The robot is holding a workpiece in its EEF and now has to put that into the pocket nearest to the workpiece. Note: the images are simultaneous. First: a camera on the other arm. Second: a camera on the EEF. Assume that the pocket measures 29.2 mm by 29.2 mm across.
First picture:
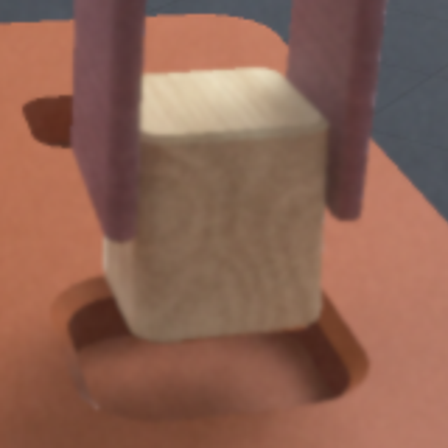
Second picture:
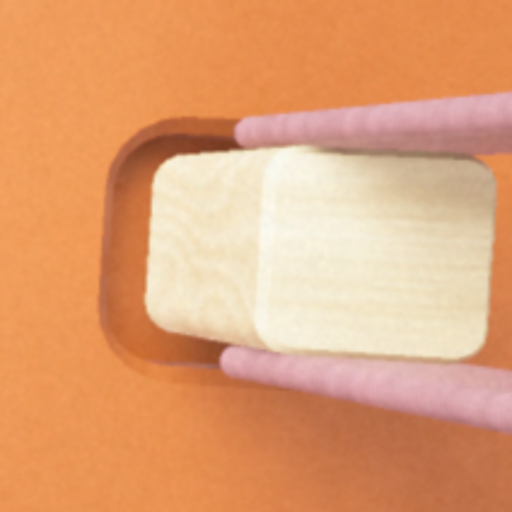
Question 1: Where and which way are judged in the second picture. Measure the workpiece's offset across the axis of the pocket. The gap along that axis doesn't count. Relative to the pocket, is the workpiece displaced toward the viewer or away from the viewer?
Toward the viewer

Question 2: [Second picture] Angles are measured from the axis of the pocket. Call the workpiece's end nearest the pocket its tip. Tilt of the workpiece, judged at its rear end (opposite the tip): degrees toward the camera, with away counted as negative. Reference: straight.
3°

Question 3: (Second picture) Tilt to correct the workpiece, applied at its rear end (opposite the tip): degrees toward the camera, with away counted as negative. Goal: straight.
-3°

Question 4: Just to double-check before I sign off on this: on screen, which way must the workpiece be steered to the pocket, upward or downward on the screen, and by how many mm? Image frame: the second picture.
Downward, 1 mm

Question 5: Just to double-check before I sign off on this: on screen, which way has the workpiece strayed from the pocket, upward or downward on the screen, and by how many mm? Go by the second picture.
Upward, 1 mm

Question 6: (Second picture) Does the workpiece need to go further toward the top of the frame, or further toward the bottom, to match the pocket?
Further toward the bottom
